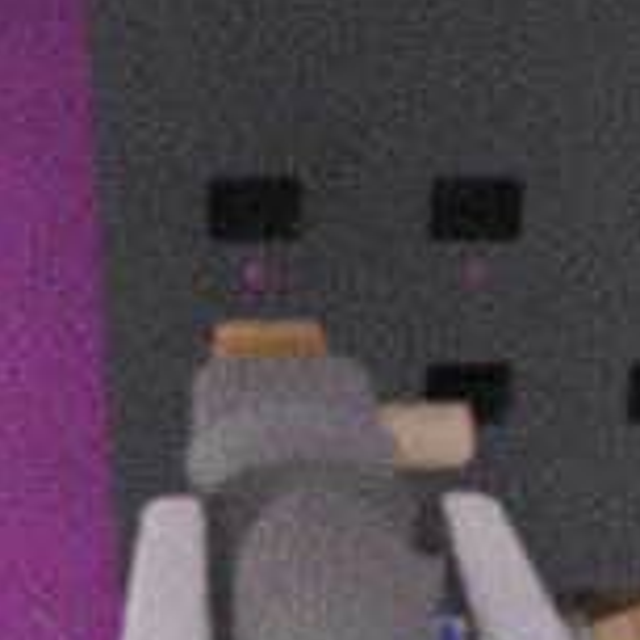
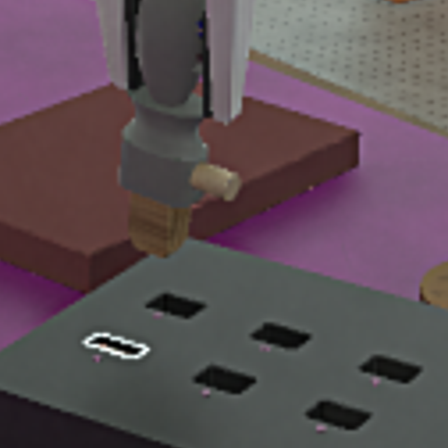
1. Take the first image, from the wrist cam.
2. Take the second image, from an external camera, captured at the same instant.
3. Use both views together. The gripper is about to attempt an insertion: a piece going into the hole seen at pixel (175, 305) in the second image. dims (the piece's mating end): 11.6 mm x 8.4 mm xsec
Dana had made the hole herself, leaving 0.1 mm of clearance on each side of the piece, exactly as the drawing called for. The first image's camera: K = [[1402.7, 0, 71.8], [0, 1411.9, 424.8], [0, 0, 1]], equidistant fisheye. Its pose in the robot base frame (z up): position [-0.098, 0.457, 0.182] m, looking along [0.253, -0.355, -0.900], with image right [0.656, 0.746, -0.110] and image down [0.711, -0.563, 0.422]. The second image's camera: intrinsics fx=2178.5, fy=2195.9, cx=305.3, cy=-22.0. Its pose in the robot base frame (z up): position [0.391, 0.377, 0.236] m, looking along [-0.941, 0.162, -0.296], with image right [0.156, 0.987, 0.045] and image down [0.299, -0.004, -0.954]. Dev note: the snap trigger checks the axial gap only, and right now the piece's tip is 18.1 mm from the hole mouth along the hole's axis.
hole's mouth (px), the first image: [254, 212]
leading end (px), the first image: [264, 345]
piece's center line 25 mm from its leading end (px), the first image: [292, 455]
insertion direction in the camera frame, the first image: [0.11, -0.42, 0.90]
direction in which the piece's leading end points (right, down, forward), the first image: [0.01, -0.47, 0.88]
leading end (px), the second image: [156, 248]
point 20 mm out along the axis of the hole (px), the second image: [178, 223]
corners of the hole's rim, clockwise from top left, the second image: [143, 305], [164, 291], [207, 304], [187, 318]
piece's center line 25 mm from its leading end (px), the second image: [164, 146]
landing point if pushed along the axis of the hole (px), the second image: [154, 322]
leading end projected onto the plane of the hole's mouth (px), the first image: [262, 291]
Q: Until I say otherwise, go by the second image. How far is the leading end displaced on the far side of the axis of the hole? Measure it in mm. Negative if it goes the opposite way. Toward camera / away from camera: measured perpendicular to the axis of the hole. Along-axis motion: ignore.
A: -9
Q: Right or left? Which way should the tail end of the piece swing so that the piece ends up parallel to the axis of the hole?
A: left
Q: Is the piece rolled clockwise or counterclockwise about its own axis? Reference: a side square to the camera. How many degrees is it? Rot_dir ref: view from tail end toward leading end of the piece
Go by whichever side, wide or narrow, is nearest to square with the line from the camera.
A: Can't tell exactly from this view: somewhere between 43° clockwise and 10° clockwise. A closer look or another angle would help.
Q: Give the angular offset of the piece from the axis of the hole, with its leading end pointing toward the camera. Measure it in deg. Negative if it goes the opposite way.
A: -6
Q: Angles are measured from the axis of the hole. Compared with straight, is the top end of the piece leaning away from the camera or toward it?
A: Toward
